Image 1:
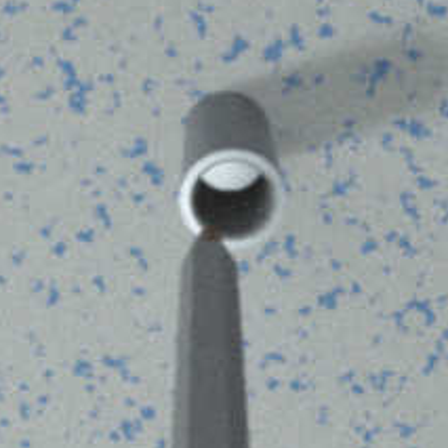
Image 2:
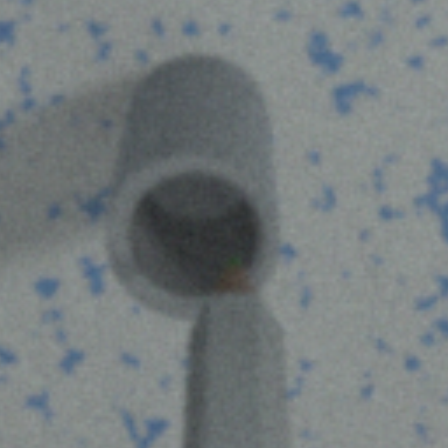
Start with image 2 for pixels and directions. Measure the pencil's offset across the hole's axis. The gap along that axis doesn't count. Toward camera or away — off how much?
1.2 mm toward the camera.
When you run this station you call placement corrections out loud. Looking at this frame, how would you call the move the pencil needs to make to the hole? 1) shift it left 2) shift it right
1
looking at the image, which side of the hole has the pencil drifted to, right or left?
right
